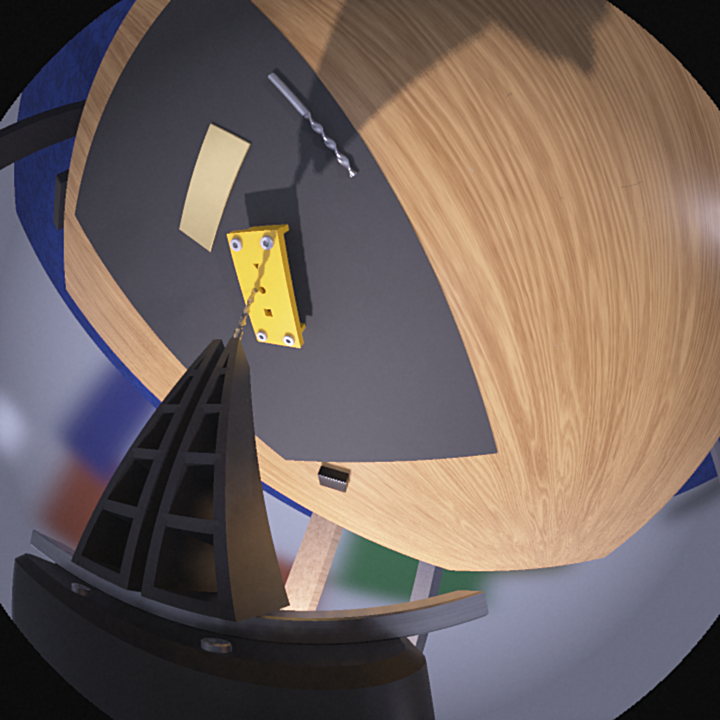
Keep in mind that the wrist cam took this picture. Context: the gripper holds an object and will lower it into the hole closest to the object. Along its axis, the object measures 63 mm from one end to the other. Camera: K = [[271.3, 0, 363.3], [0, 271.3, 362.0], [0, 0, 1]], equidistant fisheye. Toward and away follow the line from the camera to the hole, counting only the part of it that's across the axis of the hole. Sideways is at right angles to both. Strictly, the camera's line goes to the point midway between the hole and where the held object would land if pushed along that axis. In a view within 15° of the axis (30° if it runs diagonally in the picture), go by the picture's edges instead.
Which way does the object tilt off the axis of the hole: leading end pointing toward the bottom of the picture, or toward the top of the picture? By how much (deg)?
13° up
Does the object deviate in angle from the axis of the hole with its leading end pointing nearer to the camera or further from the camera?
Further
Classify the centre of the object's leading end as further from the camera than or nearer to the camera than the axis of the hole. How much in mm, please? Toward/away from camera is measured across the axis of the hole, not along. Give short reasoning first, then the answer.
Leading end at (255,289), hole at (262,290)
Gap along the axis ≈ 0.6 mm
Pushed straight in, it lands at (256,289)
Its miss has a component of 3.6 px further from the camera
Scale that way ≈ 1.38 px/mm
Offset = 3.6 / 1.38 = 2.6 mm
So: 2.6 mm further
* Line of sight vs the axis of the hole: 46°
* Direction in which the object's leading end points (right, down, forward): [-0.11, -0.70, 0.71]
